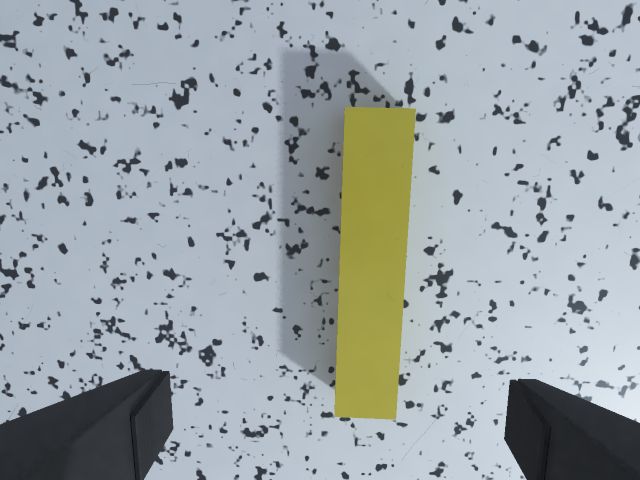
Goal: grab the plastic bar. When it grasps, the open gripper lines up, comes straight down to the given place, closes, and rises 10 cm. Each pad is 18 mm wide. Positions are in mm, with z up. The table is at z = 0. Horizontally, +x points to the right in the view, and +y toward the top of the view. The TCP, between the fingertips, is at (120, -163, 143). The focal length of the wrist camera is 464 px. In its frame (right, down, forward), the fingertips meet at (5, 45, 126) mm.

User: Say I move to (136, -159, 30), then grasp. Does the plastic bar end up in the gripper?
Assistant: No.

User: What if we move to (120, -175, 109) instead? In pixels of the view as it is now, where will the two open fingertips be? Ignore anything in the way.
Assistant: (208, 379) and (468, 386)

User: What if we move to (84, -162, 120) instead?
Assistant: (88, 356) and (367, 363)

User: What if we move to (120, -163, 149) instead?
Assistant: (163, 412) and (515, 423)

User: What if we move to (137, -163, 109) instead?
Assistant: (255, 348) and (522, 354)
